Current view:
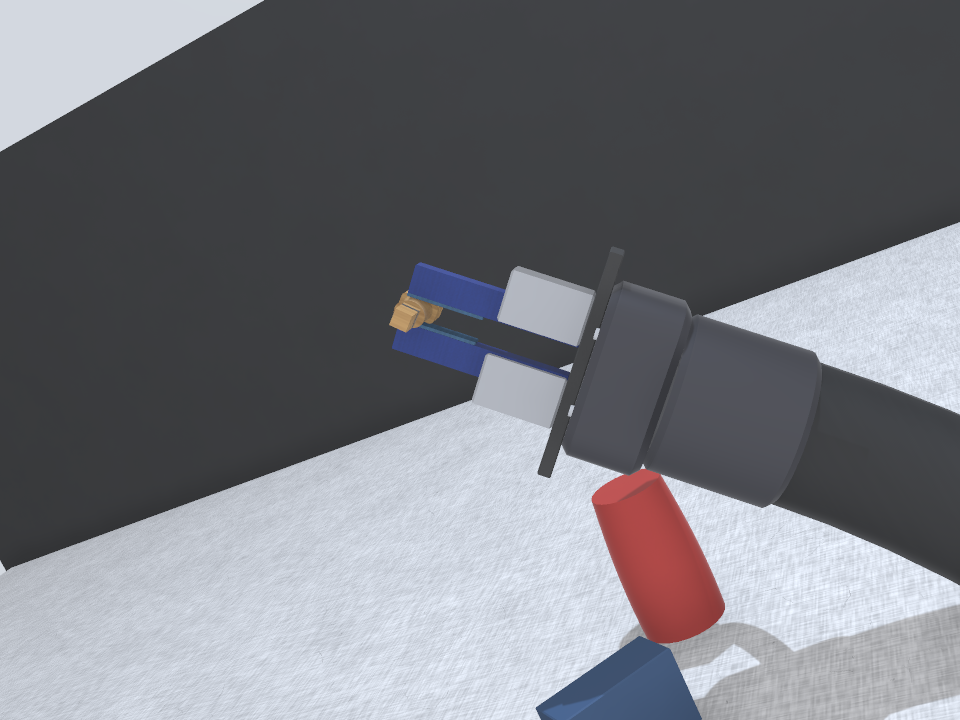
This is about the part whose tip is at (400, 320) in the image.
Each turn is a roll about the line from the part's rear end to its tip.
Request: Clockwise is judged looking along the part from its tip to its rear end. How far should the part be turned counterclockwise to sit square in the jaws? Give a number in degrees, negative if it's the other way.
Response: 6
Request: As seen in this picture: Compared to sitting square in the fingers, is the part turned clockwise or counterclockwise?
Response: Clockwise
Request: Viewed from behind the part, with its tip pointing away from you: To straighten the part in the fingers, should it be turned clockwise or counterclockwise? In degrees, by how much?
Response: Clockwise, 6°
